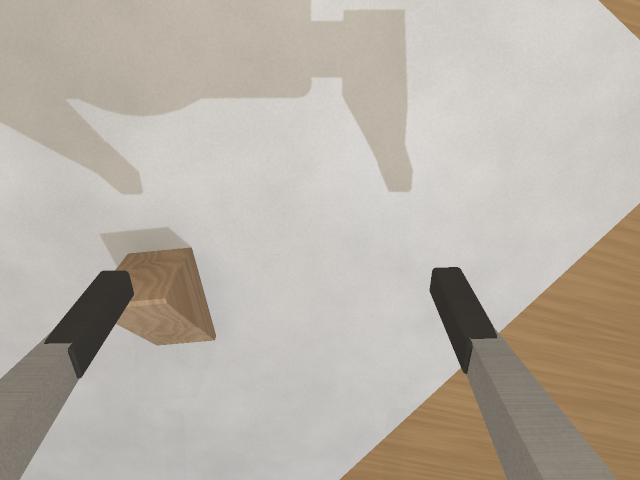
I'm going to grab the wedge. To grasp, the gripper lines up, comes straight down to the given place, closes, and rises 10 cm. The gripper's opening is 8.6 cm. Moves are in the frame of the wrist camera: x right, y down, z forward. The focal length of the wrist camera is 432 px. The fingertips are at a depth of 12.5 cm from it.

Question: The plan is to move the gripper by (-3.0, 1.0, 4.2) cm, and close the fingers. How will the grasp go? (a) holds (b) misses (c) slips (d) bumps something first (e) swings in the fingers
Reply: a

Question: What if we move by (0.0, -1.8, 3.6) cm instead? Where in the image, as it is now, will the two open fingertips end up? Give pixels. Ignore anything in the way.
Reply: (174, 225) and (405, 223)

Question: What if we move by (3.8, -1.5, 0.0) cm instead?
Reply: (265, 231) and (563, 228)

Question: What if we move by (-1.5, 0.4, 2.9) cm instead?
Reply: (124, 287) and (366, 284)

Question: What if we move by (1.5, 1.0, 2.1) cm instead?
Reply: (204, 307) and (458, 305)

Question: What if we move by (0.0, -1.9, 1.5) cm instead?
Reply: (152, 219) and (418, 217)
